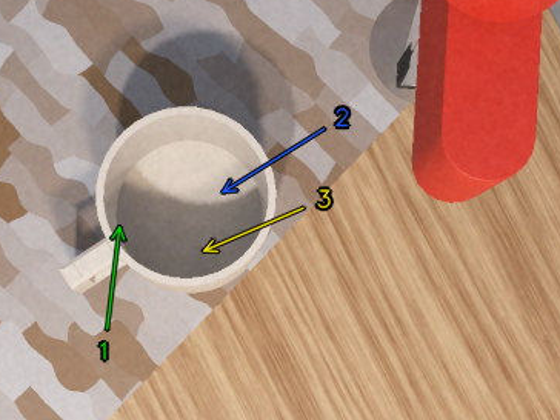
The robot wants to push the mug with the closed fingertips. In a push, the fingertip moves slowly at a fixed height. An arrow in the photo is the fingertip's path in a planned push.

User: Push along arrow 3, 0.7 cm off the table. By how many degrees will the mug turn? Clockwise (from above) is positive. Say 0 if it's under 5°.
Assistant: 17
